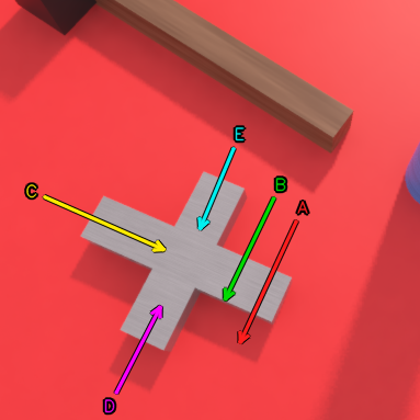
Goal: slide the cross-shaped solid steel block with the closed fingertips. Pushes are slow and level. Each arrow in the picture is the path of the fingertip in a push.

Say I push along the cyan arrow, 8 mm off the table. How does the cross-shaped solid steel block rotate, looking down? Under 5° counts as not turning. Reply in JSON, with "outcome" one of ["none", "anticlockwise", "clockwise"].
{"outcome": "none"}
